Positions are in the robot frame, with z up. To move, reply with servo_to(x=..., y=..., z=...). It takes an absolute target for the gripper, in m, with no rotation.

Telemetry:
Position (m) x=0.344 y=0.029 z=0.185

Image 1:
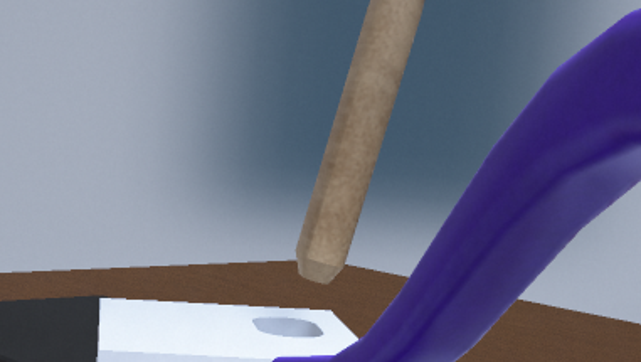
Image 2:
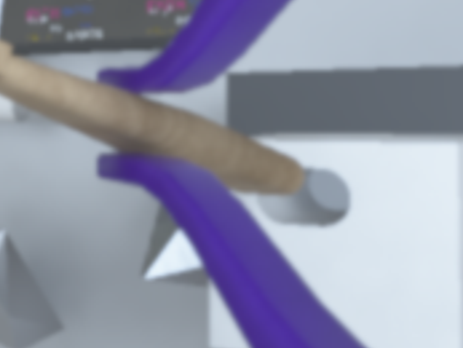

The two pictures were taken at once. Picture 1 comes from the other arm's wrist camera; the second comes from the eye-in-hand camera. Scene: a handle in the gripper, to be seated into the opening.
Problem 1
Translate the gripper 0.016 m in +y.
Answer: servo_to(x=0.344, y=0.045, z=0.185)
